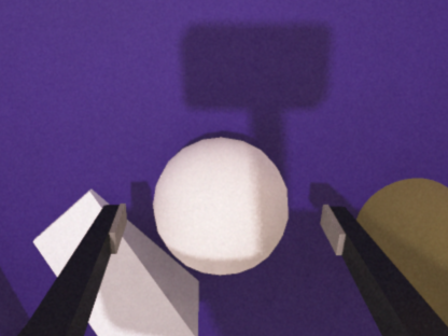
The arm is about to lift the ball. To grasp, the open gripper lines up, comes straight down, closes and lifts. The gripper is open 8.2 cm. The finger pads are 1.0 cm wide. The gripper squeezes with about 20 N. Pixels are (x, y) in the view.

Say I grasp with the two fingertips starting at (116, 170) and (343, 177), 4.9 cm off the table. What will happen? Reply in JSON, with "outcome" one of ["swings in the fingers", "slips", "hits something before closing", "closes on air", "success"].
{"outcome": "closes on air"}
